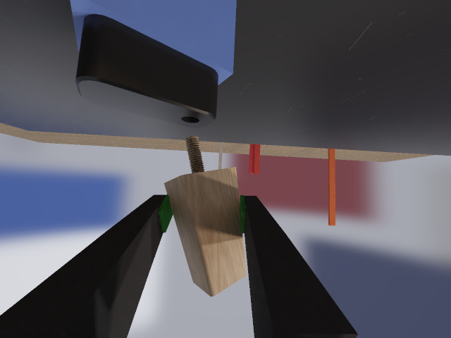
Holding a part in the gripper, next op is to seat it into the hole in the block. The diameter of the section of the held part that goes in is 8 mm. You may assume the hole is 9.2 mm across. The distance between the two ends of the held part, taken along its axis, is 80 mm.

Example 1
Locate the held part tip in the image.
[191, 138]
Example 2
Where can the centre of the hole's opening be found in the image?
[190, 119]
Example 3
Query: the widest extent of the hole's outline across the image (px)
18 px
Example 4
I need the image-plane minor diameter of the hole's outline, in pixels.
6 px
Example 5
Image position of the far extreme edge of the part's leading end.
[191, 140]
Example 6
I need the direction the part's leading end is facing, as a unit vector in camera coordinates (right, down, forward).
[-0.21, -0.97, 0.09]
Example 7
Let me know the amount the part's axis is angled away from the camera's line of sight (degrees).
73°
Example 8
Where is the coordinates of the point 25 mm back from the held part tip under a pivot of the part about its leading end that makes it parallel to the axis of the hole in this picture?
[188, 180]
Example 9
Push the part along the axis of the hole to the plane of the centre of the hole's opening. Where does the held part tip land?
[192, 127]
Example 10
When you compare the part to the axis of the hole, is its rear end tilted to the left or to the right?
Right
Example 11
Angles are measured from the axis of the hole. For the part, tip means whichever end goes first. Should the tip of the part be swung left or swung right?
It should be swung right.
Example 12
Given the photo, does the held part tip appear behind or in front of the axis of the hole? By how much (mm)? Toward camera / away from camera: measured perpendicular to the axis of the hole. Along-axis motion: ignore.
Behind, 12.9 mm
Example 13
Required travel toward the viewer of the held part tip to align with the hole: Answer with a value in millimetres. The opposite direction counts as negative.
12.9
